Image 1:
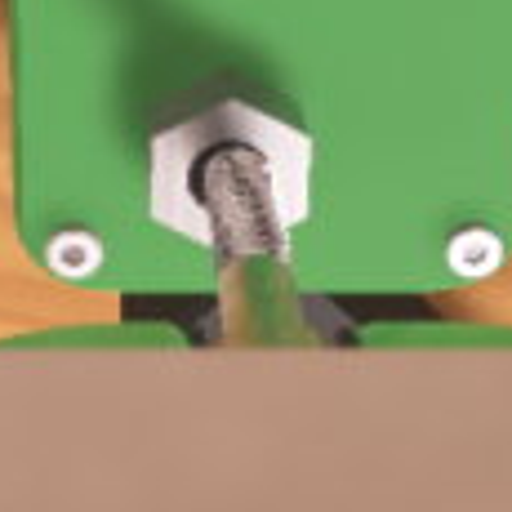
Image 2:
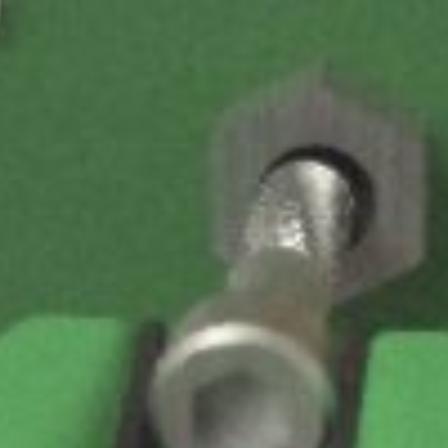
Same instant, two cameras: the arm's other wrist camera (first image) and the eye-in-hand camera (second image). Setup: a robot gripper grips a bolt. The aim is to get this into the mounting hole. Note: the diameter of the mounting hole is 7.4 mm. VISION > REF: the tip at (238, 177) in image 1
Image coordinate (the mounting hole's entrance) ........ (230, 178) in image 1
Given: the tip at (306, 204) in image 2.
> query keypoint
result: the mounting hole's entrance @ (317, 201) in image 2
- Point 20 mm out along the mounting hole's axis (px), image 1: (253, 326)
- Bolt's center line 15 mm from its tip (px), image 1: (256, 284)
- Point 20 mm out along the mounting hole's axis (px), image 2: (280, 326)
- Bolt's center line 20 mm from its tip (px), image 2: (267, 330)
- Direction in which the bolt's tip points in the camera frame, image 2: [0.00, -0.37, 0.93]
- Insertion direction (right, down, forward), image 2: [0.00, -0.37, 0.93]
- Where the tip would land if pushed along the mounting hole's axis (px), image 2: (306, 203)
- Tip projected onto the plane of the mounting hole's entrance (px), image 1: (238, 176)
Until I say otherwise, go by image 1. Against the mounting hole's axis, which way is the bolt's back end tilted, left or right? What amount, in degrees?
0 degrees
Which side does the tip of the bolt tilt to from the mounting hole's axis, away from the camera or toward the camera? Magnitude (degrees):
0 degrees
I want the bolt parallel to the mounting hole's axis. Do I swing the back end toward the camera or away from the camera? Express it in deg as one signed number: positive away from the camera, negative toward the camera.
0
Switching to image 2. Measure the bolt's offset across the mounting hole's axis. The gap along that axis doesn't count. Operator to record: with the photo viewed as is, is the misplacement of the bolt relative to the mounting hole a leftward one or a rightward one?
Leftward
